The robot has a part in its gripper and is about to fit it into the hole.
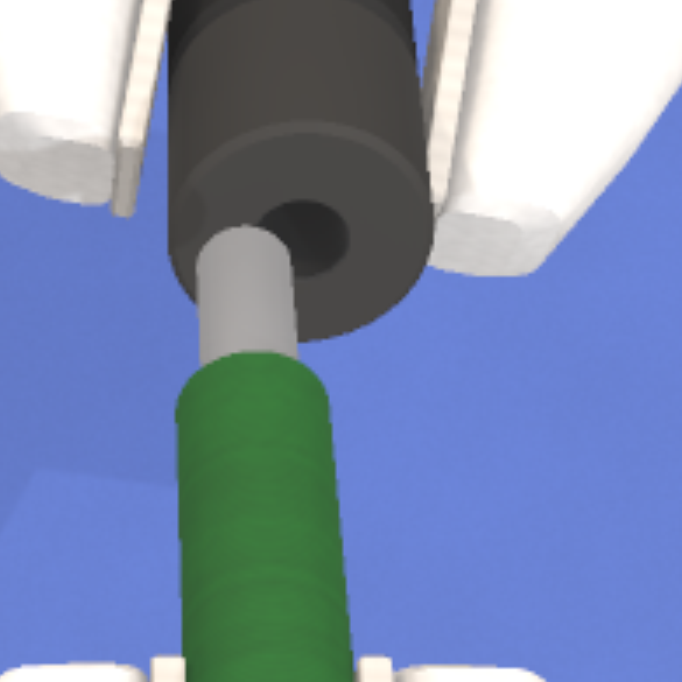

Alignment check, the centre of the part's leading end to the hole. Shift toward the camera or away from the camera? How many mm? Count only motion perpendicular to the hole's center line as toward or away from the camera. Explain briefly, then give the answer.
Leading end at (243, 263), hole at (300, 241)
Gap along the axis ≈ 6.8 mm
Pushed straight in, it lands at (241, 171)
Its miss has a component of 73.8 px toward the camera
Scale that way ≈ 17.88 px/mm
Offset = 73.8 / 17.88 = 4.1 mm
Final answer: Away, 4.1 mm

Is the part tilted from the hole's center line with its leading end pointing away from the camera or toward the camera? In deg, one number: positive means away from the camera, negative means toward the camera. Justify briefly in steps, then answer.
If it were straight, the part would be seen about 37° from end-on
It's seen about 37° from end-on
Its back end leans 37 - 37 = 0°
Final answer: 0

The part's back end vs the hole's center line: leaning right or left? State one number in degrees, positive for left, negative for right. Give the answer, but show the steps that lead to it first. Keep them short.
Leading end at (243, 263)
20 mm back along its center line: (262, 580)
If it were straight, that would be at (251, 581)
The difference has a component of 10.9 px right
At about 25.59 px/mm, that's 10.9 / 25.59 = 0.4 mm
Its back end leans asin(0.4 / 20) = 1° that way, so its leading end points left
Final answer: -1
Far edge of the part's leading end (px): (245, 301)
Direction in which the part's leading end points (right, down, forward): [0.00, -0.78, 0.63]
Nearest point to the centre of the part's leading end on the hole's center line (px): (305, 334)
